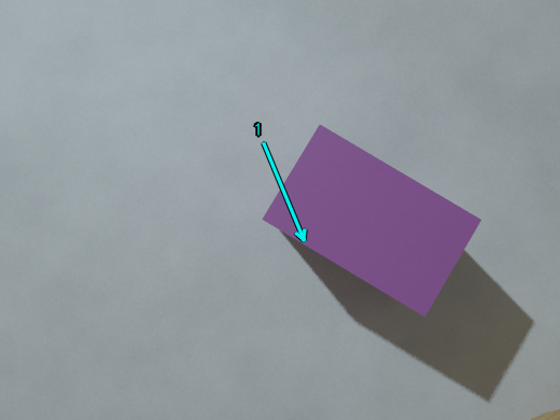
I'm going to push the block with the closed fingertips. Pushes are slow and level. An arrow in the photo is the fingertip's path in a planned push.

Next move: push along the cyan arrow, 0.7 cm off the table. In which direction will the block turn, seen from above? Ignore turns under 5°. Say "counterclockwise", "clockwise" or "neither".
counterclockwise
